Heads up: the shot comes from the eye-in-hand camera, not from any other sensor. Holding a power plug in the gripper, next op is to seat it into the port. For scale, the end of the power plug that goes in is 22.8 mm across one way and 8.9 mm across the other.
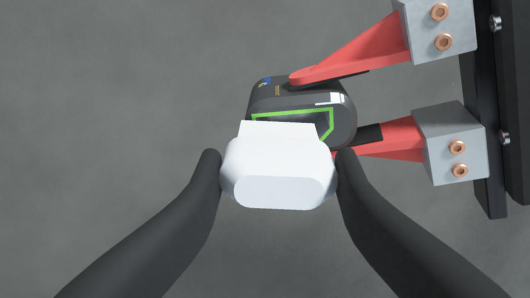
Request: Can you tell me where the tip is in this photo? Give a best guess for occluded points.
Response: (276, 134)
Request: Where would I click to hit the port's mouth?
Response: (293, 128)
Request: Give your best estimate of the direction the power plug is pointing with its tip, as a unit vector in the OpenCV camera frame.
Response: [0.00, -0.40, 0.92]
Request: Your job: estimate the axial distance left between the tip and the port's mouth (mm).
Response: 2.2
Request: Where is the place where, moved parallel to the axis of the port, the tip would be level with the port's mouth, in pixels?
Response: (276, 132)
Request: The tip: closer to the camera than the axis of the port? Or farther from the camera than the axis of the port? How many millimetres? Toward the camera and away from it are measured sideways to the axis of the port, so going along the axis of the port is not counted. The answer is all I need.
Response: 1.1 mm farther
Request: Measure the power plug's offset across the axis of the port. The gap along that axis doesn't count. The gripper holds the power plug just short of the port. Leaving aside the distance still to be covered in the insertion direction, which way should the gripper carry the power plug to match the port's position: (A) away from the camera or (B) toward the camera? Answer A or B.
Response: B
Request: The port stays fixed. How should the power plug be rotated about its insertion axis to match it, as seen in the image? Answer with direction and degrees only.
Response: counterclockwise 8 degrees
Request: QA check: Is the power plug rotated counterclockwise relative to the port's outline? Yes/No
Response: No
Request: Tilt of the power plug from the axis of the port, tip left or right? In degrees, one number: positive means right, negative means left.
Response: -1
